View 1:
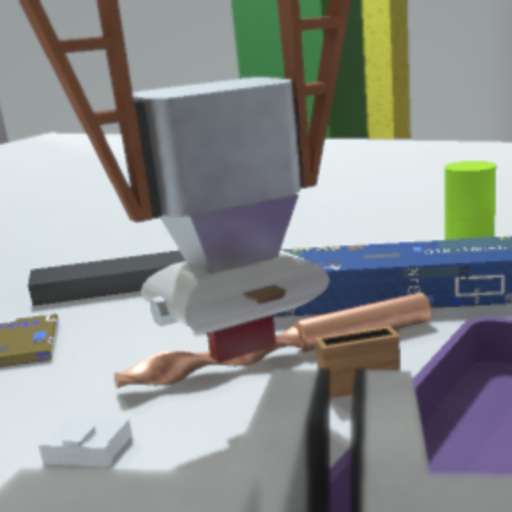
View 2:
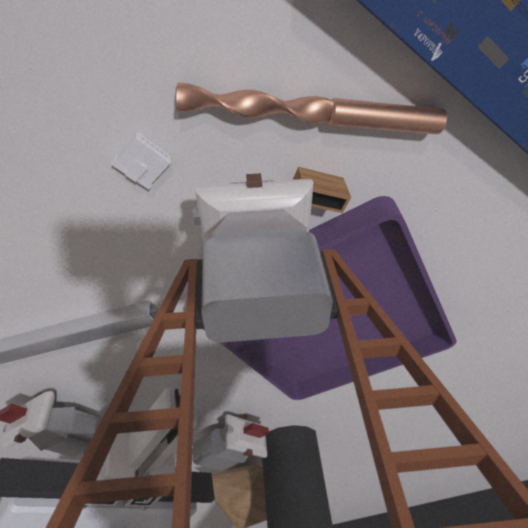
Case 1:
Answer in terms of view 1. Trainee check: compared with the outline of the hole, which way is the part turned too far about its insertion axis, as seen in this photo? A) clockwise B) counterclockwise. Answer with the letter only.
B
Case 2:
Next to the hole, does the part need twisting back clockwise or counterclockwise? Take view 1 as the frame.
clockwise
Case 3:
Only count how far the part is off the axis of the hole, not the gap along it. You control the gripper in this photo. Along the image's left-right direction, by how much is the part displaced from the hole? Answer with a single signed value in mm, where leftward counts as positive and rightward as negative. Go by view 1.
+28.7 mm
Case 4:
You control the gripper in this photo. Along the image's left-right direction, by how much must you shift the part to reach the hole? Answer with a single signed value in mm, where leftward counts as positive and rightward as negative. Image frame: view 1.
-28.7 mm
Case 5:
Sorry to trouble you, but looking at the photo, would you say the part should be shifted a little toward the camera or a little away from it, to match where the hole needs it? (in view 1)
away
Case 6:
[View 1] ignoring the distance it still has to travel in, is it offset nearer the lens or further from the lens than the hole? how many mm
nearer the lens, 6.2 mm
